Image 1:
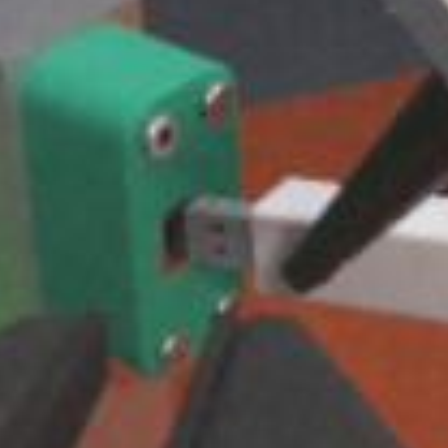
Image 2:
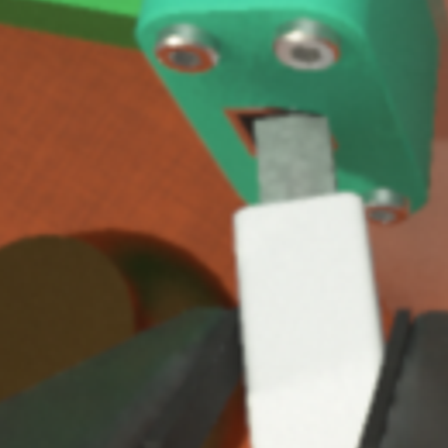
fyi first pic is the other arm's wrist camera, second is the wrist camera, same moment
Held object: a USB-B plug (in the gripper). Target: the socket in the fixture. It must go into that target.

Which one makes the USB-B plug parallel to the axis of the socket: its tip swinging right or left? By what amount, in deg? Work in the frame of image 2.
10 deg right
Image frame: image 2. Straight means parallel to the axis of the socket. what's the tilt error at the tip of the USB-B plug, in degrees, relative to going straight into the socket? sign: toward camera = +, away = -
-11°
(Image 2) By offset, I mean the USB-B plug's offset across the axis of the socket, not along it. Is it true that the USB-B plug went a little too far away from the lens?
No
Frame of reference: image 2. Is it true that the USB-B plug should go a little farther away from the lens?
Yes
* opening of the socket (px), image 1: (183, 233)
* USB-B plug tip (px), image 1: (198, 224)
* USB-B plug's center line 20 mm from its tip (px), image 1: (323, 242)
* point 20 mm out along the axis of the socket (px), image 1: (291, 283)
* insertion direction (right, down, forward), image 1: [-0.80, -0.30, 0.52]
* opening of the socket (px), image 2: (283, 132)
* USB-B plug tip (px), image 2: (295, 137)
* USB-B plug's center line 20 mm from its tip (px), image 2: (312, 303)
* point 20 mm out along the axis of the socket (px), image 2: (261, 310)
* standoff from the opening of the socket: 1.3 mm
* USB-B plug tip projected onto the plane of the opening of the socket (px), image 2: (296, 126)
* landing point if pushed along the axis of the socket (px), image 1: (191, 221)
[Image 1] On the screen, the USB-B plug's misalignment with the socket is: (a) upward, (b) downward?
(a) upward
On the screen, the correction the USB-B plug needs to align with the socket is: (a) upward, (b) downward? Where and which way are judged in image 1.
(b) downward
